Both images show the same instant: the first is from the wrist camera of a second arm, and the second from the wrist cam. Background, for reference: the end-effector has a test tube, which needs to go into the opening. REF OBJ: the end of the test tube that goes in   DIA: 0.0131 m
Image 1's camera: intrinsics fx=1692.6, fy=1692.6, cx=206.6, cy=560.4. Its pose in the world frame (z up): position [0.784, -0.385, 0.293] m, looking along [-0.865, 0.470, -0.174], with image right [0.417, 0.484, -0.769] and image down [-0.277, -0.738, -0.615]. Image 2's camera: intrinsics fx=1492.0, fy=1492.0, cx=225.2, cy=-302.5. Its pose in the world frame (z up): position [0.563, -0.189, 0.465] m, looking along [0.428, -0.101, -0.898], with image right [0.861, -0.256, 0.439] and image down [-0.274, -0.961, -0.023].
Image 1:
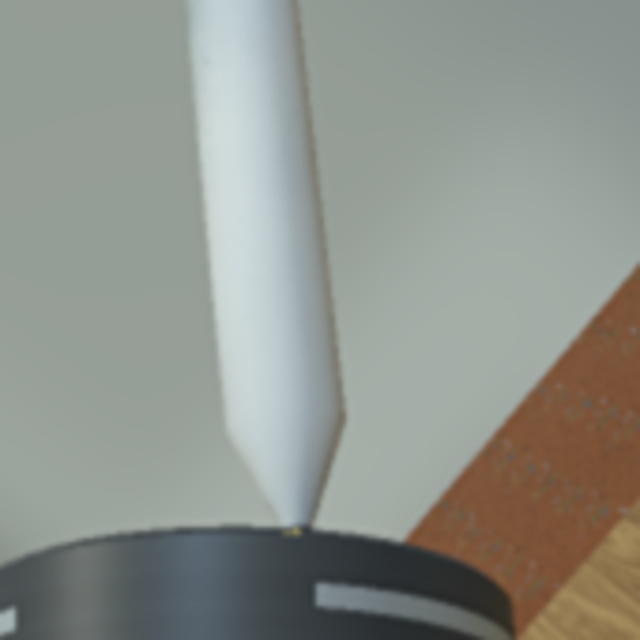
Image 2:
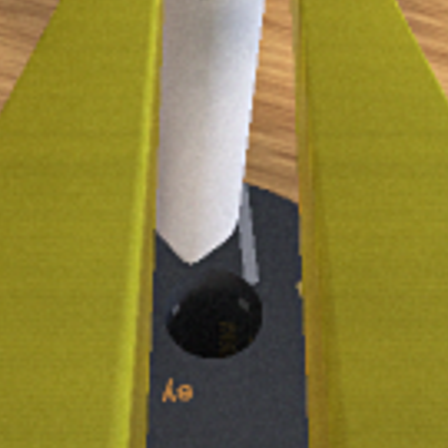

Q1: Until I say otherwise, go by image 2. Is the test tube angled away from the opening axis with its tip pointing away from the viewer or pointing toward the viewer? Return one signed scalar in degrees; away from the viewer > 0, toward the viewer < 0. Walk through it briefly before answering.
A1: If it were straight, the test tube would be seen about 35° from end-on
It's seen about 31° from end-on
Its tail end leans 35 - 31 = 4° toward the viewer, so its tip points away from the viewer
Answer: +4

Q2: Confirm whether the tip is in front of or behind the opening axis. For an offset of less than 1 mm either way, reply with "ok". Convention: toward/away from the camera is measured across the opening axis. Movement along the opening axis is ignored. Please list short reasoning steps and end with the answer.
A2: Image 2: tip at (190, 253), opening at (213, 313)
Image 1: tip at (297, 529), opening at (258, 604)
Let g be the gap along the axis, d the offset away from image 2's camera, and s the offset to the right in image 2
s ≈ -3.6 mm
In image 2 it looks 8.4 mm out along the axis: 0.55 g + 0.83 d + 0.01 s = 8.4
In image 1 it looks 8.0 mm out along the axis: 0.96 g + 0.02 d + 0.28 s = 8.0
Solving: g = 9.3 mm, d = 4.0 mm
Answer: behind

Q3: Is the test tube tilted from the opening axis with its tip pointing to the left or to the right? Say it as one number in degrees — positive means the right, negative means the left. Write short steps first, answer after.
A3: Tip at (190, 253)
50 mm back along its center line: (208, 48)
If it were straight, that would be at (191, 22)
The difference has a component of 17.4 px to the right
At about 7.52 px/mm, that's 17.4 / 7.52 = 2.3 mm
Its tail end leans asin(2.3 / 50) = 3° that way, so its tip points to the left
Answer: -3

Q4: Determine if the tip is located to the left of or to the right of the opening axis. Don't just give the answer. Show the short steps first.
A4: Tip at (190, 253), opening at (213, 313)
Gap along the axis ≈ 9.3 mm
Pushed straight in, it lands at (190, 290)
Its miss has a component of 23.1 px to the left
Scale that way ≈ 6.44 px/mm
Offset = 23.1 / 6.44 = 3.6 mm
Answer: left

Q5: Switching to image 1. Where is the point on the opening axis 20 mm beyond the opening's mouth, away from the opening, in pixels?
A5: (257, 425)

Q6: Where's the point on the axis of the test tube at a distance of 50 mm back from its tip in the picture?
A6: (253, 114)

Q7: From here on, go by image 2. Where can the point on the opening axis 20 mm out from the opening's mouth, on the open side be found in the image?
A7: (214, 231)

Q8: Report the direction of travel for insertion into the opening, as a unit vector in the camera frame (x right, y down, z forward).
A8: [-0.02, 0.83, 0.56]

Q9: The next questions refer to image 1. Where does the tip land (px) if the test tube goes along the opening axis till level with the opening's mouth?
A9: (298, 613)

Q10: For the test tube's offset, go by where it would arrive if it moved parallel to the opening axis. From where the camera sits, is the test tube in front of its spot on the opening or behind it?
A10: behind

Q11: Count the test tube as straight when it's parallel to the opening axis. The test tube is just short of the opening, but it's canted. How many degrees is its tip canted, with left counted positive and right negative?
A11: -5°

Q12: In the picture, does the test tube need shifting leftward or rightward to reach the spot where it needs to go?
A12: It needs shifting leftward.
